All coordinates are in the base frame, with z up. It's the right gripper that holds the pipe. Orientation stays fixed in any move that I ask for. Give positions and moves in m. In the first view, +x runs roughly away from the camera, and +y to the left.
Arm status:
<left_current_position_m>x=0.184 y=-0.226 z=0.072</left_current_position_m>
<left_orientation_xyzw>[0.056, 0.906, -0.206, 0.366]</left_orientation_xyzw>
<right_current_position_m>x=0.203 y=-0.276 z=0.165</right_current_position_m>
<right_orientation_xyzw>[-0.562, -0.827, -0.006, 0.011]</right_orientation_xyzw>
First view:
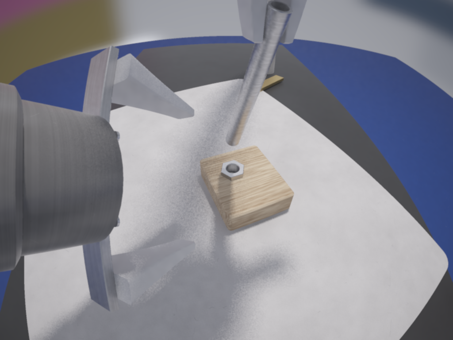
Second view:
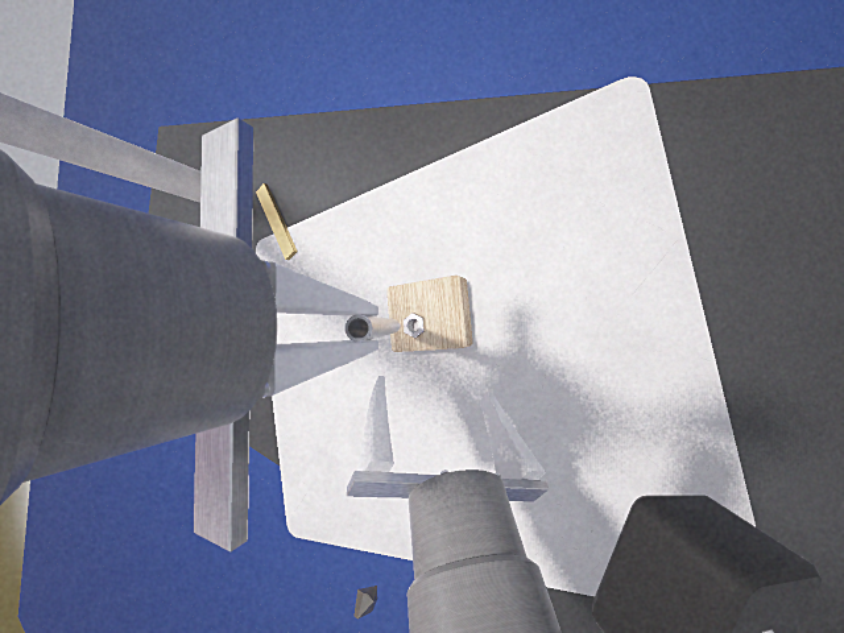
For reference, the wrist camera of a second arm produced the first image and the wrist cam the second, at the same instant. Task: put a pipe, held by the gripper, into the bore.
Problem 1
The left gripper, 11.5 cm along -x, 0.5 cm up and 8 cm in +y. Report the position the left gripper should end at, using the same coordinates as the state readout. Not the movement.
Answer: x=0.069 y=-0.146 z=0.077

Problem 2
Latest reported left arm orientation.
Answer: [0.056, 0.906, -0.206, 0.366]
